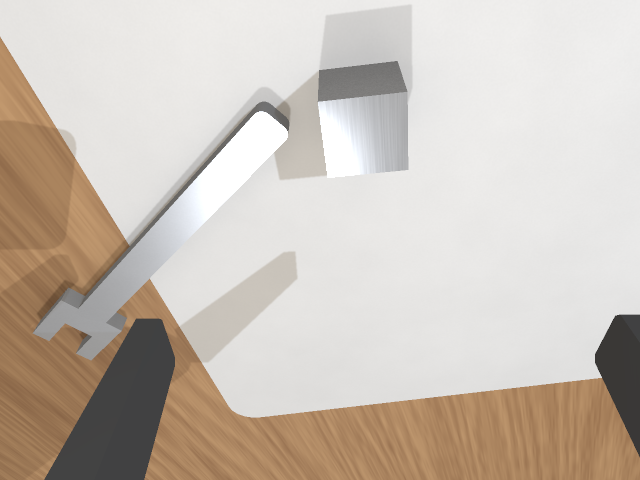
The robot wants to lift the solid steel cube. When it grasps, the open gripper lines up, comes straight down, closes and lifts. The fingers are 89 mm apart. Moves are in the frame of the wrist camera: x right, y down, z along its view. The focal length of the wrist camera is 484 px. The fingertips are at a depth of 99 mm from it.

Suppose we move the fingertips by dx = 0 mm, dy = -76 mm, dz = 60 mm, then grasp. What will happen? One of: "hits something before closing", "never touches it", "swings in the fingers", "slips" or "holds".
holds

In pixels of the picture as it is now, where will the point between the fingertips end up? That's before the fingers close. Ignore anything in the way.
(359, 68)

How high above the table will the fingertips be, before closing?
9 mm

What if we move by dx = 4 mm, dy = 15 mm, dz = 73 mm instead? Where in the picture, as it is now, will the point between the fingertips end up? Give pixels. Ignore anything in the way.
(367, 338)

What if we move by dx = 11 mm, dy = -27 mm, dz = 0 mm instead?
(437, 203)

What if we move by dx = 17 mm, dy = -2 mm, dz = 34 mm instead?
(429, 305)

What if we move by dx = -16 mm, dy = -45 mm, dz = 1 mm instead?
(308, 119)

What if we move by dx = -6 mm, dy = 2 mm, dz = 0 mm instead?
(353, 348)

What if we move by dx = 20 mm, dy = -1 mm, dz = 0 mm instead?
(482, 333)

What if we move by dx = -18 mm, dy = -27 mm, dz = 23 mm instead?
(301, 212)
